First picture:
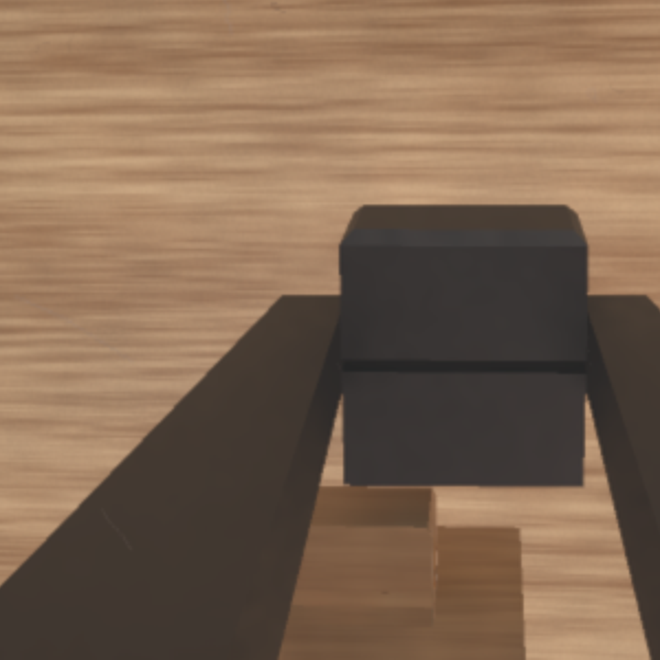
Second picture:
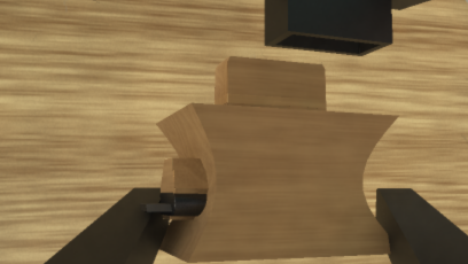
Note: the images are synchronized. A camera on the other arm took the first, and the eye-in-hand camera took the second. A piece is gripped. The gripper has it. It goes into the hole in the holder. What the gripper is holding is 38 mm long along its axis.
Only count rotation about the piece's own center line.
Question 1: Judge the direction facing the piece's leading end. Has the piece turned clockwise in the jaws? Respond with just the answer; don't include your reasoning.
no

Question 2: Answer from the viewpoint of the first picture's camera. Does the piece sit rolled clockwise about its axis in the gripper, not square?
no

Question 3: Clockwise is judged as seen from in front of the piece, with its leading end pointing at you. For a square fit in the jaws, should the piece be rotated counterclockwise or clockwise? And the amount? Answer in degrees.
23° clockwise

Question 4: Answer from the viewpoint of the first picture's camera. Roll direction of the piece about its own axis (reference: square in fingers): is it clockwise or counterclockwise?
counterclockwise
